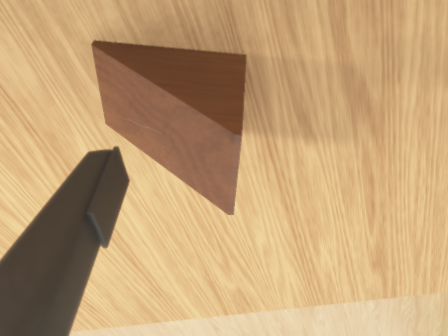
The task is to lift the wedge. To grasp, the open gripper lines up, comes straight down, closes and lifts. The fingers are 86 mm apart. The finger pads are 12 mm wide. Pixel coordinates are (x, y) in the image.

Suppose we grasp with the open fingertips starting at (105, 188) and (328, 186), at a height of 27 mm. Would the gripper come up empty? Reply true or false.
true
